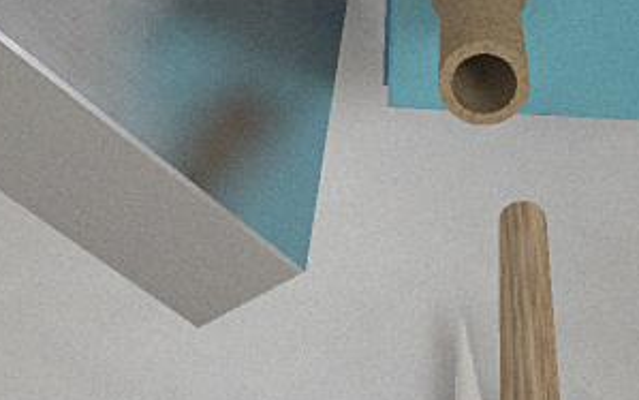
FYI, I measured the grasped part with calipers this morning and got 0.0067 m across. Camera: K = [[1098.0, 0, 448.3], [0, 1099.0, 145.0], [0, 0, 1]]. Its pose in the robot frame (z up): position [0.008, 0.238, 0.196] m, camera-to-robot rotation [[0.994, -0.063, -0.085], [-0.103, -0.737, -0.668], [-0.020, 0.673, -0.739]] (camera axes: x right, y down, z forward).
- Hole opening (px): (484, 84)
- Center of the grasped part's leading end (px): (522, 221)
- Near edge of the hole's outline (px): (481, 53)
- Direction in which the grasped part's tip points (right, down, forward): [0.04, -0.47, 0.88]

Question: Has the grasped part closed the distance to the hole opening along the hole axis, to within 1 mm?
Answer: Yes
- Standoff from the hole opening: 0.3 mm
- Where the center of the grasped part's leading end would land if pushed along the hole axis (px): (522, 220)
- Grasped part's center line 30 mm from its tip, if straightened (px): (536, 355)

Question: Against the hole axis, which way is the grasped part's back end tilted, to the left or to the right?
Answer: Left

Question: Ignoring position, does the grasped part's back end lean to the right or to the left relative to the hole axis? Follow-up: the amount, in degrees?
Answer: Left, 2 deg

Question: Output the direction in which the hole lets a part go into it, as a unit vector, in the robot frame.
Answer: [-0.04, -0.26, -0.97]

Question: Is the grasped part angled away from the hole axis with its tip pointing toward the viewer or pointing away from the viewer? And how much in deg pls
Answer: Toward, 1 deg

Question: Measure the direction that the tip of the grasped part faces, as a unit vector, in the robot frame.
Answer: [-0.01, -0.24, -0.97]

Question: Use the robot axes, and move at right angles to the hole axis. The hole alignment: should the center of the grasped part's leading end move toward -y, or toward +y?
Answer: +y

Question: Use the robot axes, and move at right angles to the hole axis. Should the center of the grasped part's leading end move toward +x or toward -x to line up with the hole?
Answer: -x

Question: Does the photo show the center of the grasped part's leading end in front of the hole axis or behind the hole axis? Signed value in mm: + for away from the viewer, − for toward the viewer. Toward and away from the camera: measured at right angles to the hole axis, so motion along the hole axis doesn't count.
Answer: 21.4

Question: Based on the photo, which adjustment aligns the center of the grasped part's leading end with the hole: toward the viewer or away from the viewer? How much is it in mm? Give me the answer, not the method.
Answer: Toward, 21.4 mm
